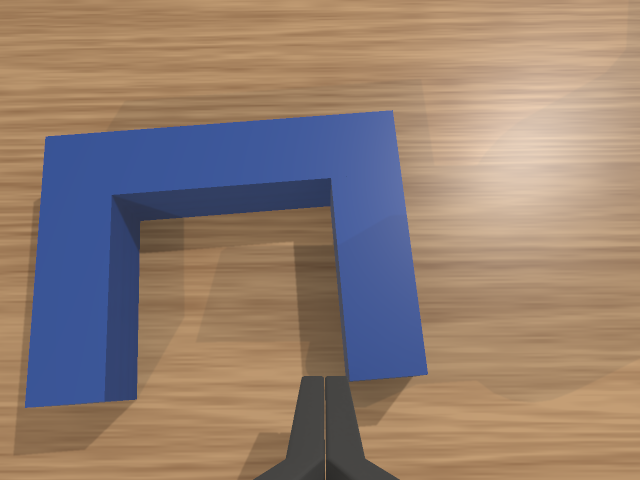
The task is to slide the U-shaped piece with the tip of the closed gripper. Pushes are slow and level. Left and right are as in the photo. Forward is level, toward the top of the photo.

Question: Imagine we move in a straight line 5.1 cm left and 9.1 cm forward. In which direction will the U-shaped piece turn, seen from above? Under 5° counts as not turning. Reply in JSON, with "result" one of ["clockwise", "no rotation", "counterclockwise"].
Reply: {"result": "no rotation"}

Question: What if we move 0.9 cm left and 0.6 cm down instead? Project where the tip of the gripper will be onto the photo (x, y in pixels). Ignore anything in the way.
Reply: [285, 415]

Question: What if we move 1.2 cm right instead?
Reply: [377, 415]
